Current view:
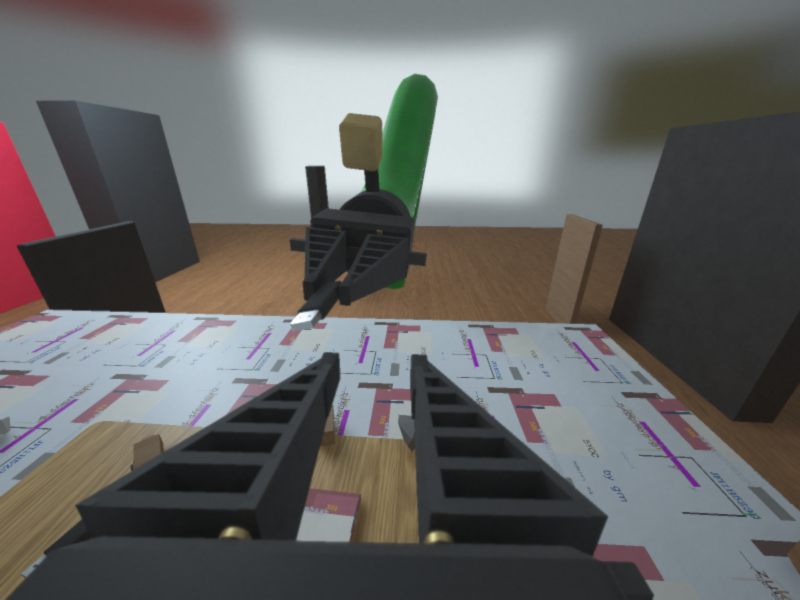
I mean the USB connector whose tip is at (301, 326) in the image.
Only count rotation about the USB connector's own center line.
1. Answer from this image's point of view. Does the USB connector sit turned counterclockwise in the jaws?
yes
